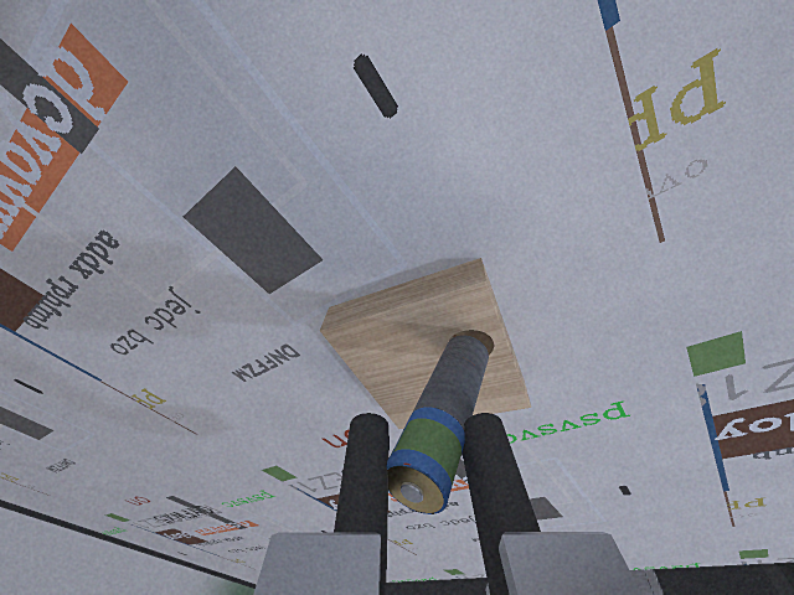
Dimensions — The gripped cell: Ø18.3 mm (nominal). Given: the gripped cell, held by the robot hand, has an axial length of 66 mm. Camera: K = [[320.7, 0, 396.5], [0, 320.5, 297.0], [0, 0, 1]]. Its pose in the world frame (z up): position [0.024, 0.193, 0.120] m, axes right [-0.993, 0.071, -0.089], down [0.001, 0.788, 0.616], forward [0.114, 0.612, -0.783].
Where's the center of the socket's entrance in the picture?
(470, 346)
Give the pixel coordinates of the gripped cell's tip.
(466, 353)
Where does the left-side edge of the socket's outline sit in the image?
(446, 348)
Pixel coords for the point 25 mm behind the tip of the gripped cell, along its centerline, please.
(451, 391)
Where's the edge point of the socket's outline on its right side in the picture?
(494, 344)
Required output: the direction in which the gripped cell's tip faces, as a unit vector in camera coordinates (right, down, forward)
[0.40, -0.40, 0.82]
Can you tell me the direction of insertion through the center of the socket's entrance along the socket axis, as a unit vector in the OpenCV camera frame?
[0.09, -0.62, 0.78]
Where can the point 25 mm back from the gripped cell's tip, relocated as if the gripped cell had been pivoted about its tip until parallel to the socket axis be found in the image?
(472, 404)
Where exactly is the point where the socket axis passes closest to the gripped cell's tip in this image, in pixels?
(471, 357)
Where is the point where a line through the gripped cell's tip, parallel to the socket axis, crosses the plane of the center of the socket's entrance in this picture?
(465, 342)
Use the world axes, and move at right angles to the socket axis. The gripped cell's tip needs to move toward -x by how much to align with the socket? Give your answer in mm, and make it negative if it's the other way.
2.2
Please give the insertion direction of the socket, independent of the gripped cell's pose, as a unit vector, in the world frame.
[0.00, 0.00, -1.00]
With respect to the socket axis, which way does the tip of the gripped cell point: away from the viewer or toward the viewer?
Away
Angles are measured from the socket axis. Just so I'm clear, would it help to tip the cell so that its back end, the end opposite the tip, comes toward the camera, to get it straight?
No
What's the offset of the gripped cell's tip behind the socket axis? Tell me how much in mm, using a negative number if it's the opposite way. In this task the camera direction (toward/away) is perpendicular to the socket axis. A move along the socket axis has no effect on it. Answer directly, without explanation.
-3.0
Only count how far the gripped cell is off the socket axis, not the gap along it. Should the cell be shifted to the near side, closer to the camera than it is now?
No
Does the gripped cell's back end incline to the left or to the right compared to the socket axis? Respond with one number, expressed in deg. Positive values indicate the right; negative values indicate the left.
-15.5
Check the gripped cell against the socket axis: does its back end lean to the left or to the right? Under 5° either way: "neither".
Left
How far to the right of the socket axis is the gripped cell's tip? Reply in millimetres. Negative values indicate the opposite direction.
-1.8
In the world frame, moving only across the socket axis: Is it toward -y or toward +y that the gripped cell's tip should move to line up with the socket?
+y
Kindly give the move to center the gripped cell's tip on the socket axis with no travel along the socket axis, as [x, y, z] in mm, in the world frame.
[-2.2, 2.7, 0.0]
